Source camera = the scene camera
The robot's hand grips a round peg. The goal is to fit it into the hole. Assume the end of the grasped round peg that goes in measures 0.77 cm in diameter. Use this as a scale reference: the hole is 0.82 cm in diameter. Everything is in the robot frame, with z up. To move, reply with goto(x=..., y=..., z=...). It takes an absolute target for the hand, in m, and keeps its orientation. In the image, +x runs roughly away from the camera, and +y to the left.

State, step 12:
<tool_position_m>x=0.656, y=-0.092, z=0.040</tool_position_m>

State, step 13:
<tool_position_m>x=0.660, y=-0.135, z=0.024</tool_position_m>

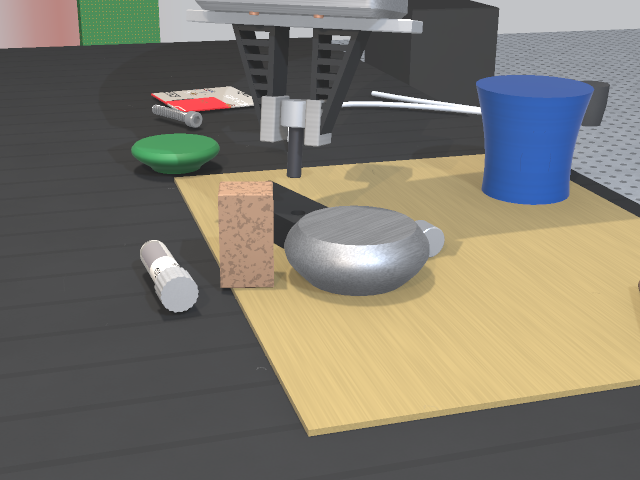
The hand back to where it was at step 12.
goto(x=0.656, y=-0.092, z=0.040)
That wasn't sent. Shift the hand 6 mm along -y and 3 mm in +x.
goto(x=0.663, y=-0.141, z=0.024)
